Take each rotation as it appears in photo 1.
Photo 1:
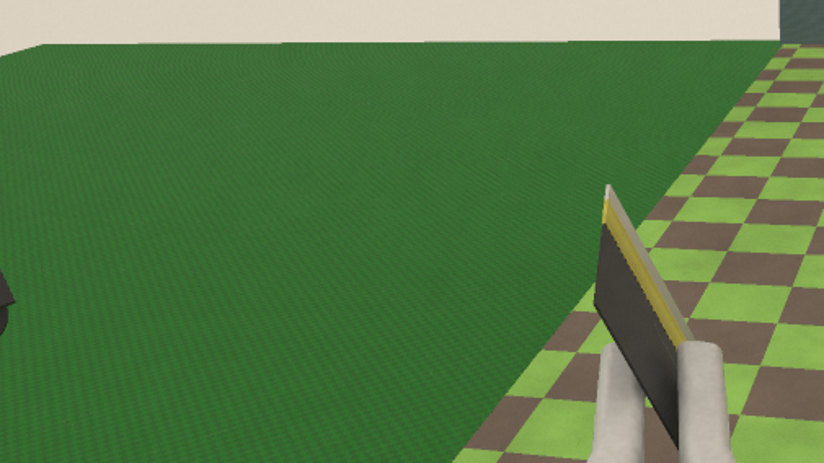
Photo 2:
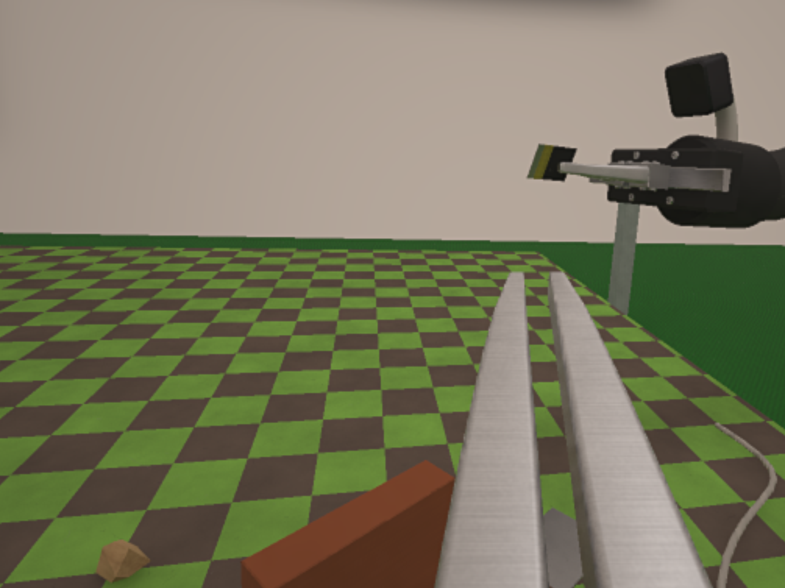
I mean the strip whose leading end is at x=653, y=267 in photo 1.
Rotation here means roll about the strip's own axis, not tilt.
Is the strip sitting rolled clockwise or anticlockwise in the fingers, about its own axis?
Anticlockwise
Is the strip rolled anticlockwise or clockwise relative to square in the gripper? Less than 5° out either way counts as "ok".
Anticlockwise
